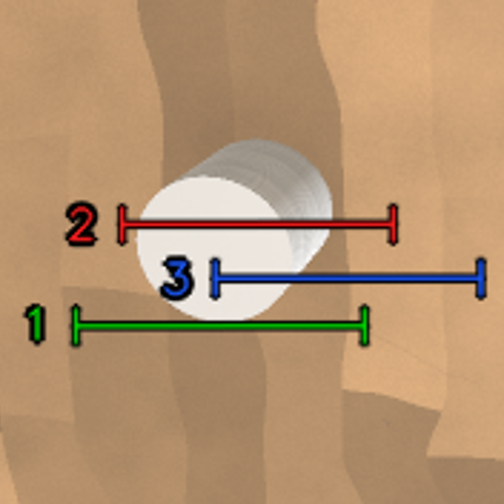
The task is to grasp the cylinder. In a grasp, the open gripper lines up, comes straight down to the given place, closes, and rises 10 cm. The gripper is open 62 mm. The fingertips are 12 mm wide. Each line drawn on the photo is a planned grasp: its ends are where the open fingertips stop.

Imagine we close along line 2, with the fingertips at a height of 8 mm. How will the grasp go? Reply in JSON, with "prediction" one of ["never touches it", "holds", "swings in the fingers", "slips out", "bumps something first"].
{"prediction": "holds"}
